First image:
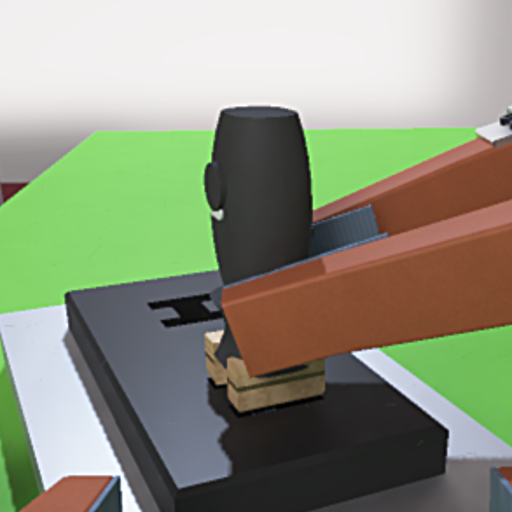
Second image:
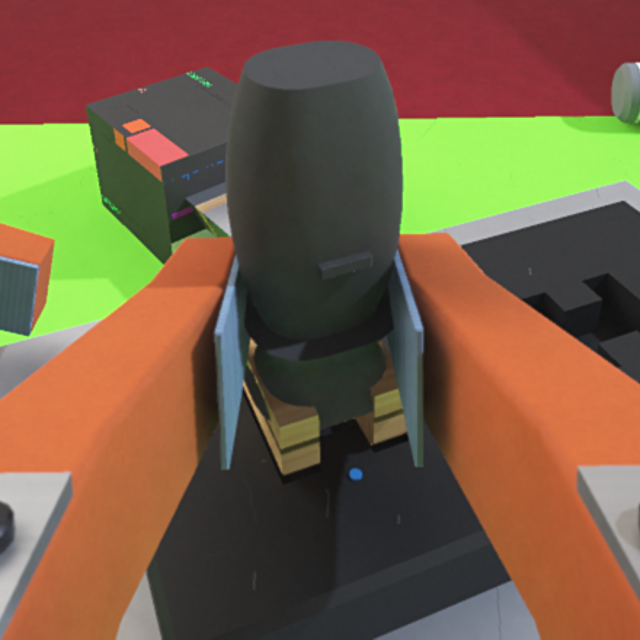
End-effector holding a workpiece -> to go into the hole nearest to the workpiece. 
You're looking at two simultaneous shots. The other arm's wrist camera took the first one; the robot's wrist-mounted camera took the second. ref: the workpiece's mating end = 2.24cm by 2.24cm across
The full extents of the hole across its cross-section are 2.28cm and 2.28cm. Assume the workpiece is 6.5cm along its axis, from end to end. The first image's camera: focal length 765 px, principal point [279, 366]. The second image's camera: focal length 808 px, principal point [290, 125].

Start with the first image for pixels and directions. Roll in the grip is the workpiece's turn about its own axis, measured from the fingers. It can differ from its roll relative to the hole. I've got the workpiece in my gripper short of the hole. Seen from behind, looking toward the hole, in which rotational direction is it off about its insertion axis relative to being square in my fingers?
Counter-clockwise

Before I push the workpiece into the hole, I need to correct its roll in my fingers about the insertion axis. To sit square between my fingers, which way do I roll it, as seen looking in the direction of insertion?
Clockwise
